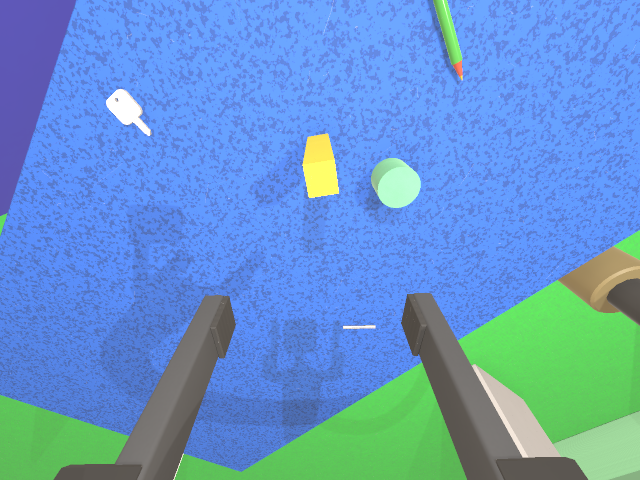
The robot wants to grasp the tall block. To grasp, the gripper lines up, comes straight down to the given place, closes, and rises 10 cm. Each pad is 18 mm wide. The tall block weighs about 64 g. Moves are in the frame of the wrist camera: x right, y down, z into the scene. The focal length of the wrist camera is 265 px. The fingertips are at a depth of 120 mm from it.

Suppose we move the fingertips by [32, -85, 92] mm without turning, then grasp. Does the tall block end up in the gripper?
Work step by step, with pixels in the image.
Open fingertips: [311, 172] and [407, 172]
Their height above the table: 102 mm
Way in: a finger hits the tall block at [308, 192].
Answer: No.
